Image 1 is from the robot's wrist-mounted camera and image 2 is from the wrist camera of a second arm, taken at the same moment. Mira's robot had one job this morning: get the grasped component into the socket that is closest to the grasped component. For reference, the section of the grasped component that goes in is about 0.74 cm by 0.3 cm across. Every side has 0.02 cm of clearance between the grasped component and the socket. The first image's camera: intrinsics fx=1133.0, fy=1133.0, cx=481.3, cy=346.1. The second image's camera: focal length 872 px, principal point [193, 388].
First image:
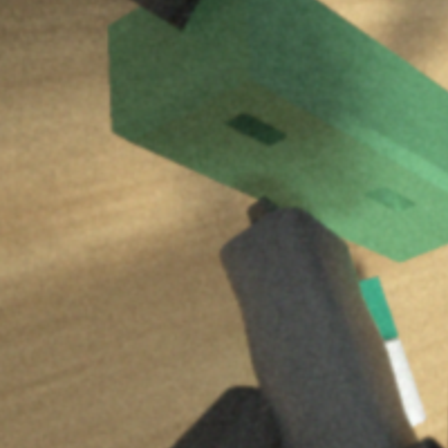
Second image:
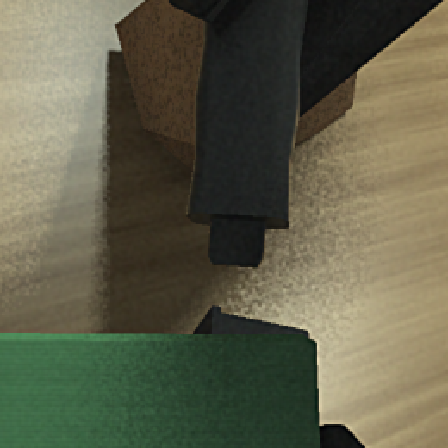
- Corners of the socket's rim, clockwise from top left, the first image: [222, 122], [244, 111], [290, 136], [269, 146]
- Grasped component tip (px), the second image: [235, 265]
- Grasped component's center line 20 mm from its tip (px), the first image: [320, 355]
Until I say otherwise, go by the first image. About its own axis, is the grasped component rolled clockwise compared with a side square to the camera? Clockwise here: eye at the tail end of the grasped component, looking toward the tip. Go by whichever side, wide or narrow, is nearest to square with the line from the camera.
No
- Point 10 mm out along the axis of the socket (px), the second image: [233, 279]
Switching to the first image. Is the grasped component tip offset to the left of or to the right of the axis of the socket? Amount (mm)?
0.9 mm right
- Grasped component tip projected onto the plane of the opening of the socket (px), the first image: [264, 124]
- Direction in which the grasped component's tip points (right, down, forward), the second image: [-0.08, 1.00, 0.05]
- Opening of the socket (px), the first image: [257, 129]
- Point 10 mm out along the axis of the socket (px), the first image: [263, 206]
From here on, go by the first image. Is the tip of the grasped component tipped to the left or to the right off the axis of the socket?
Left
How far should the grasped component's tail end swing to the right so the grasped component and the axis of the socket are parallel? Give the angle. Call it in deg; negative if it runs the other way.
-11
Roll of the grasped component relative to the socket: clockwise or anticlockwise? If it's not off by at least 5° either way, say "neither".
Clockwise
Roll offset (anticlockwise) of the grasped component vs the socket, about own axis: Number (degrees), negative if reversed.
-8
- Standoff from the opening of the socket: 11.5 mm
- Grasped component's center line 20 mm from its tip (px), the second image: [247, 116]
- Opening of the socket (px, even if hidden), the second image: [234, 350]
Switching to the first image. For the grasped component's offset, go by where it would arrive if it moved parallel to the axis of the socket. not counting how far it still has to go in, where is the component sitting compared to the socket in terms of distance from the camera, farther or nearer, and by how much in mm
nearer, 1.1 mm
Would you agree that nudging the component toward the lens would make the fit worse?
Yes
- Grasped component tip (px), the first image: [272, 214]
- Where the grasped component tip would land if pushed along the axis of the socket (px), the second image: [236, 346]
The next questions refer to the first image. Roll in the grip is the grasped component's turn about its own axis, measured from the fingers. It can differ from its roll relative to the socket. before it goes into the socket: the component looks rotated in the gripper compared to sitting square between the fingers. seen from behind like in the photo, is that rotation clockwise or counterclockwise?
counterclockwise
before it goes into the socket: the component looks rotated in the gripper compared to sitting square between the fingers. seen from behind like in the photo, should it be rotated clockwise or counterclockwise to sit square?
clockwise
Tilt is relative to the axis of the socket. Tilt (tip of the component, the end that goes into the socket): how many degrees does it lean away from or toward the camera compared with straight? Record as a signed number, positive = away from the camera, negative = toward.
15°
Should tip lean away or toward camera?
toward
